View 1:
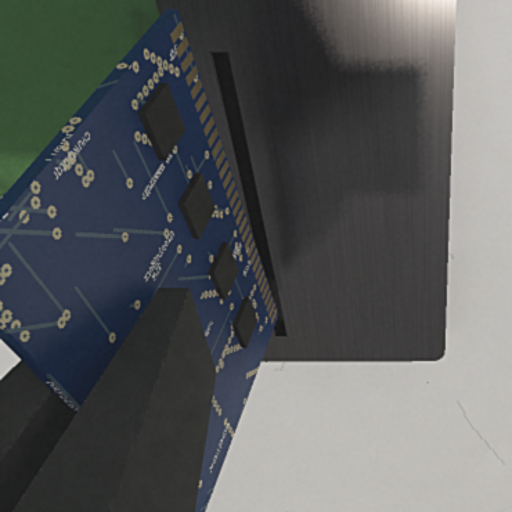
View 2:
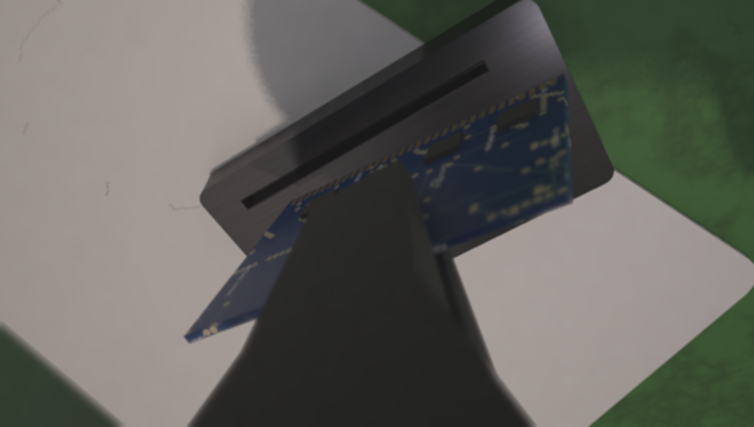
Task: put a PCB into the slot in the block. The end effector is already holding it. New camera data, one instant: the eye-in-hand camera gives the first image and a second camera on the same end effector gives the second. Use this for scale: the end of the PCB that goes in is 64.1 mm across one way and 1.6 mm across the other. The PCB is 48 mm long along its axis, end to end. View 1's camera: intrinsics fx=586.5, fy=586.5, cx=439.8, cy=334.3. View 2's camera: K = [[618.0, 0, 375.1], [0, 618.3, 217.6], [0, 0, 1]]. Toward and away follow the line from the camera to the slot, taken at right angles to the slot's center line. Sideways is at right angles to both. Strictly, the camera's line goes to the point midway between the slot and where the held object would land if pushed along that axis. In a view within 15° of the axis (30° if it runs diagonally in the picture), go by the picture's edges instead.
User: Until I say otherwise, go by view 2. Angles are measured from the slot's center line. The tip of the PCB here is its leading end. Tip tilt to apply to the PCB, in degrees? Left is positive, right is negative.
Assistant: +14°
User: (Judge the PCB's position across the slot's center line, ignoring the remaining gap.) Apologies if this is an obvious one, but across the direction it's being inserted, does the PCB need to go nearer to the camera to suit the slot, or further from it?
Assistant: further
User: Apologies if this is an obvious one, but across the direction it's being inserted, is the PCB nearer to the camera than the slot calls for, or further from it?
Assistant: nearer
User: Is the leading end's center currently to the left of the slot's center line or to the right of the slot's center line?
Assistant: Right
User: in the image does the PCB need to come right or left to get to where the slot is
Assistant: left
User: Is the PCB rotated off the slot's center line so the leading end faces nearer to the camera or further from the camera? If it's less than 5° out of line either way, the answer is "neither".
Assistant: neither
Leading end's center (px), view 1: (236, 199)
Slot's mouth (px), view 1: (255, 220)
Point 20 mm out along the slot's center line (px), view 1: (232, 276)
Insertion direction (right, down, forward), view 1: [-0.03, -0.66, 0.75]
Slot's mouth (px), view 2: (357, 140)
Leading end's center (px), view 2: (413, 147)
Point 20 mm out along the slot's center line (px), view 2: (354, 180)
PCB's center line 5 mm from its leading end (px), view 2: (408, 157)
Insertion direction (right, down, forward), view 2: [0.00, -0.51, 0.86]
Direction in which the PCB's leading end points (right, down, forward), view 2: [0.25, -0.48, 0.84]
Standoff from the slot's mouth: 14.5 mm
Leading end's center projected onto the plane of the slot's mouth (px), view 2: (410, 120)
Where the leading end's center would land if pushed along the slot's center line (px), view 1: (254, 162)
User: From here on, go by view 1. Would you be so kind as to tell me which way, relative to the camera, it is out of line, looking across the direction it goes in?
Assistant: Toward the camera
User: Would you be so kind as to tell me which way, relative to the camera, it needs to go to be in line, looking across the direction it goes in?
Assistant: Away from the camera
